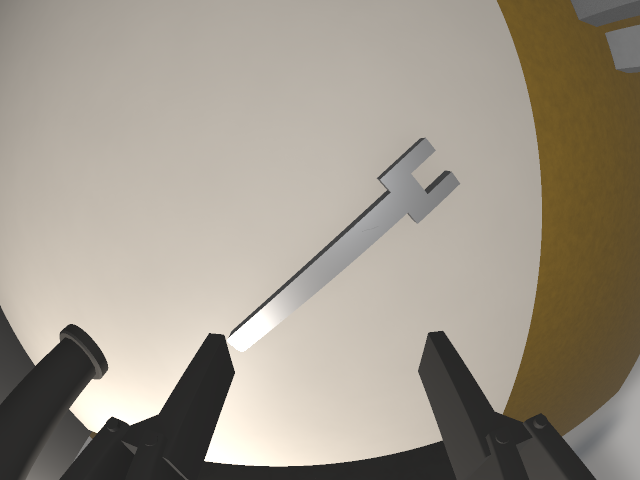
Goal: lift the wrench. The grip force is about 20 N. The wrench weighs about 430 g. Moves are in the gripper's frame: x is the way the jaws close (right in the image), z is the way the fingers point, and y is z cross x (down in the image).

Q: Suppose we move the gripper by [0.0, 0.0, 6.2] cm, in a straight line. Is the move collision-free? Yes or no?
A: Yes
